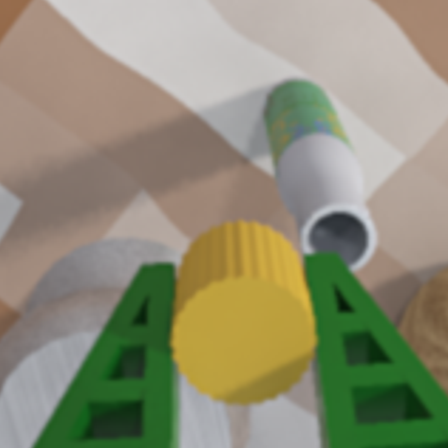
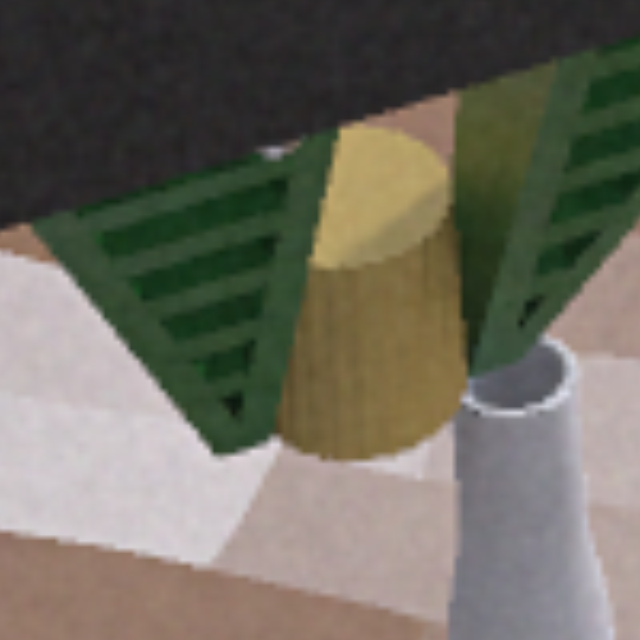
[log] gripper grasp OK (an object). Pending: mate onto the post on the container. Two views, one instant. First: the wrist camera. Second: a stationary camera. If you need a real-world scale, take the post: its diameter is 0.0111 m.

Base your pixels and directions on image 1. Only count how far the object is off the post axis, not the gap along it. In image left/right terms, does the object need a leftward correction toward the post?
No
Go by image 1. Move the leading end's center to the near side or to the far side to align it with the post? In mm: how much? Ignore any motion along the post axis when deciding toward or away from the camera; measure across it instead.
0.9 mm to the near side
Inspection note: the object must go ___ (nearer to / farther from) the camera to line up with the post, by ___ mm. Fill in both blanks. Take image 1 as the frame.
Nearer to, 0.9 mm
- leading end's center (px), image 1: (240, 280)
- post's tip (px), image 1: (338, 240)
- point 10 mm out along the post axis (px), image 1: (345, 264)
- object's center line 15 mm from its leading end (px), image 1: (242, 323)
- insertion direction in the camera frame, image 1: [0.01, -0.30, 0.95]
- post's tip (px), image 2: (513, 372)
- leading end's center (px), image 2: (360, 388)
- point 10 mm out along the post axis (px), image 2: (507, 284)
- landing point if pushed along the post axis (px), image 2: (365, 444)
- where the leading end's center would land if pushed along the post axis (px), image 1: (239, 264)
